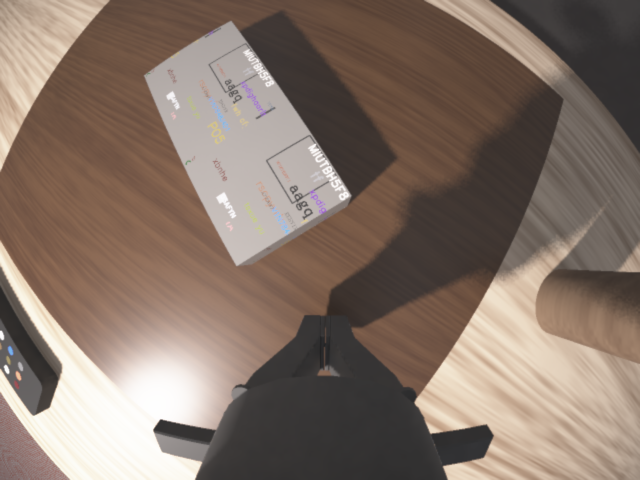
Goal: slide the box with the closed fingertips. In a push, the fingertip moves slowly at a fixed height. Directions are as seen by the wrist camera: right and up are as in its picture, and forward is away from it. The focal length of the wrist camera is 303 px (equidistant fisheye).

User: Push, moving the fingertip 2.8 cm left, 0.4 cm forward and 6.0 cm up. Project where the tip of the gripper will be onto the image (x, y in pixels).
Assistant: (264, 201)

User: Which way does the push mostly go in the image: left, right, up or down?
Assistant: up

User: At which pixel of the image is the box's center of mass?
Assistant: (236, 132)

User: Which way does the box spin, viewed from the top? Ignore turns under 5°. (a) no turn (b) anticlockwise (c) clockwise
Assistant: a
